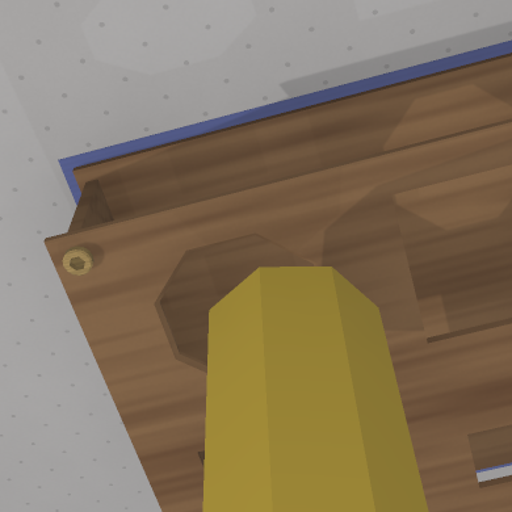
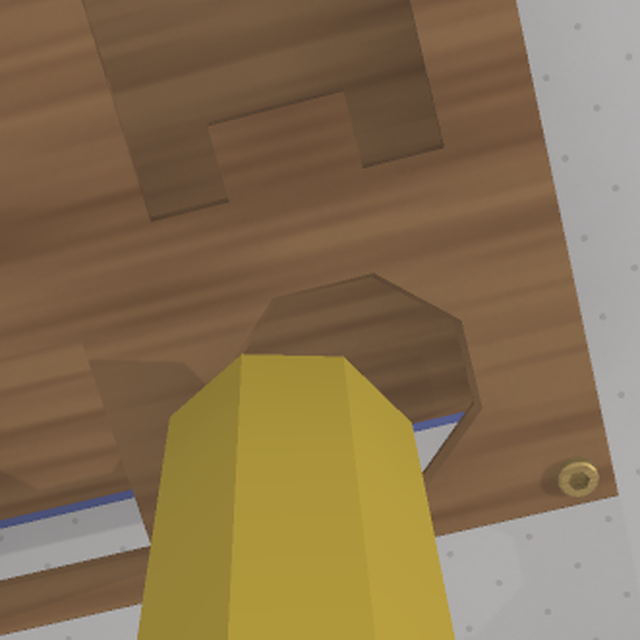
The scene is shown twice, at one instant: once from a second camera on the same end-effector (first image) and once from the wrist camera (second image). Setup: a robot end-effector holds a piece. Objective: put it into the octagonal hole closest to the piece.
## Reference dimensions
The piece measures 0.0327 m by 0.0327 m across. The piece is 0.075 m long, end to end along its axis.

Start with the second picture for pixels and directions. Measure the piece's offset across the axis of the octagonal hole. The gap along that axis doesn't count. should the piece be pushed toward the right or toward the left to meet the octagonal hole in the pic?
toward the right
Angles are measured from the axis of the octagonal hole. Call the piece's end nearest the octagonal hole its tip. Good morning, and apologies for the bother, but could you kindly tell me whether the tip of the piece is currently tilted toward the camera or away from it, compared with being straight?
Away
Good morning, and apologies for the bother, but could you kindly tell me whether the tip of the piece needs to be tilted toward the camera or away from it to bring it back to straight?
Toward
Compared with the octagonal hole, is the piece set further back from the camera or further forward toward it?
Further back
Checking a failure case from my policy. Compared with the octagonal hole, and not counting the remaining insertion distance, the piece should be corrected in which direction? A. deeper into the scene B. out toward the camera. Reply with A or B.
B
